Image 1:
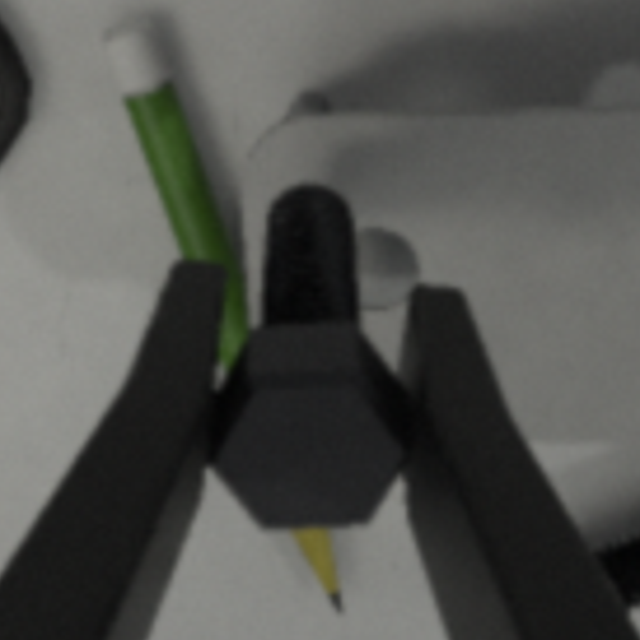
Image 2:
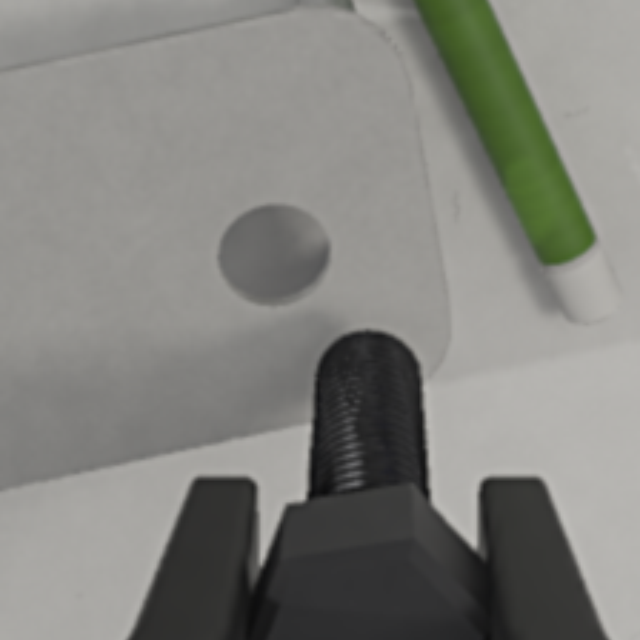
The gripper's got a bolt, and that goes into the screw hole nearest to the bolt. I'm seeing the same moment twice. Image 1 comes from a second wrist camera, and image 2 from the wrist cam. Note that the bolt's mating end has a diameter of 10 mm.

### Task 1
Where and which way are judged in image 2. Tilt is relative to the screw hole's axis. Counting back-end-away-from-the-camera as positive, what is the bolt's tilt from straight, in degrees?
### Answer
-7 degrees
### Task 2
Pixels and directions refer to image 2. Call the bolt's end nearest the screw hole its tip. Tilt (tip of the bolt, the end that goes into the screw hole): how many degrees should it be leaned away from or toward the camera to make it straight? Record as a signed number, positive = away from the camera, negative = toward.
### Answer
-7°
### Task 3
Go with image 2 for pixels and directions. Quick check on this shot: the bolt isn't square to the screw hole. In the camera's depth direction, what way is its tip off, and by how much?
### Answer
Away from the camera, 7°
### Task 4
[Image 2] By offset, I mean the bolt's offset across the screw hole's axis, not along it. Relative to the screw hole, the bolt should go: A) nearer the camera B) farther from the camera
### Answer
A
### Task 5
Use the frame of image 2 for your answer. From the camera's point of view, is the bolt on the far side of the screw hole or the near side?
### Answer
The far side
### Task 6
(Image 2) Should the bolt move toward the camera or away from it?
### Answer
toward
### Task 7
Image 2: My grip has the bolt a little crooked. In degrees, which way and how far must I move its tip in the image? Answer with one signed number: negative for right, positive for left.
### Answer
6°
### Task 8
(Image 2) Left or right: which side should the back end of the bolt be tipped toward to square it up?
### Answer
Right
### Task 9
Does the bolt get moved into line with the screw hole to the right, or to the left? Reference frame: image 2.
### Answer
left
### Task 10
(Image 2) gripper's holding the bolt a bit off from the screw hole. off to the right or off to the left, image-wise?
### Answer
to the right
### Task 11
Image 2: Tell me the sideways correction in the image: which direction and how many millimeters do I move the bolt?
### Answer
Left, 6 mm
